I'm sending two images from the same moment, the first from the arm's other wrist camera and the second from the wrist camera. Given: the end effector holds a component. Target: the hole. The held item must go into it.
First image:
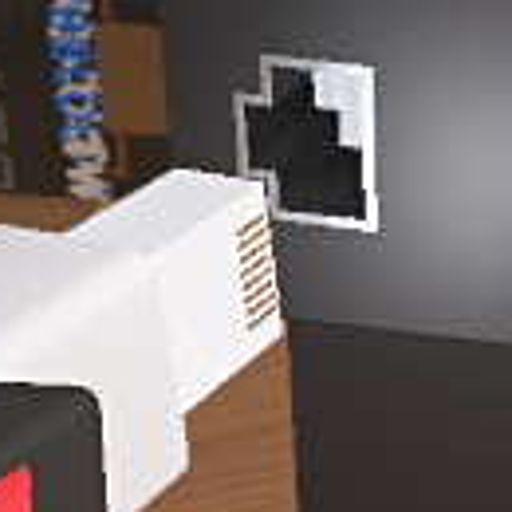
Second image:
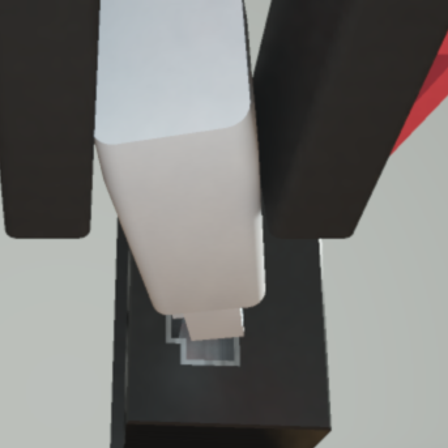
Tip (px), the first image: [232, 251]
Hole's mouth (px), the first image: [319, 144]
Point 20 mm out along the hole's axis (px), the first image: [214, 248]
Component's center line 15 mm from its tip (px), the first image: [90, 349]
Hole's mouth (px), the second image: [209, 322]
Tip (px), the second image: [215, 297]
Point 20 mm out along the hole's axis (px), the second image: [228, 260]
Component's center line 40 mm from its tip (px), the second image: [179, 118]
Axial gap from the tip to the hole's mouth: 14.8 mm
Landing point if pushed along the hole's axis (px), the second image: [202, 338]
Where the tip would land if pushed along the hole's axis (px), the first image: [307, 174]

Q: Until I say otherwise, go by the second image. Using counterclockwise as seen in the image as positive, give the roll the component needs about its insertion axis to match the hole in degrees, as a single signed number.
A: -3

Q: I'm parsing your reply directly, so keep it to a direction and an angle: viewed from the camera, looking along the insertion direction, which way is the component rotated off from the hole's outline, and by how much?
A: counterclockwise 3°

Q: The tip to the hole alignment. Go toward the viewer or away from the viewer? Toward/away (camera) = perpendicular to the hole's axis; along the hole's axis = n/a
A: Away

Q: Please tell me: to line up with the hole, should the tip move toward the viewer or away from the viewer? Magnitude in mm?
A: Away, 2.9 mm

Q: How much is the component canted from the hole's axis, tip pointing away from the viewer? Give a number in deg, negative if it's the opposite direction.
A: 5

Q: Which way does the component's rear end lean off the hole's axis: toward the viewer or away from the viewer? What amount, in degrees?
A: Toward, 5°

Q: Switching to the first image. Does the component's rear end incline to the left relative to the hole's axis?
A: Yes

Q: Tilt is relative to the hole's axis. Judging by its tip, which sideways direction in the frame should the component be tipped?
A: Left
